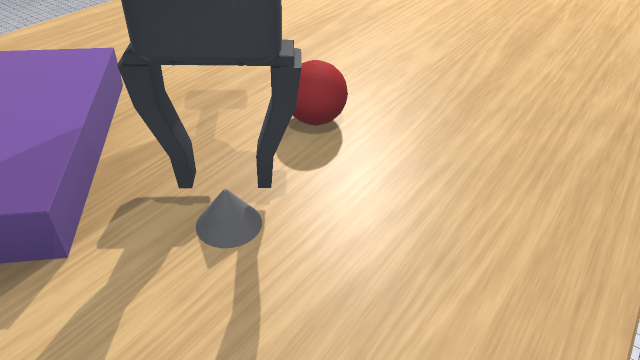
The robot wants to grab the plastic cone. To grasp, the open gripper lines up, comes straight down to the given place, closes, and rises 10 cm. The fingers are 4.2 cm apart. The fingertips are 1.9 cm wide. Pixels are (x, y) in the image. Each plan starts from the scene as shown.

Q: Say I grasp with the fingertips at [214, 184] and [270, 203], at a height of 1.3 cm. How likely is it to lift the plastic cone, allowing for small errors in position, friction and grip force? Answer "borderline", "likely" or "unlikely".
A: unlikely

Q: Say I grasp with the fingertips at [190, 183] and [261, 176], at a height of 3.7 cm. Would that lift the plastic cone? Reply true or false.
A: false
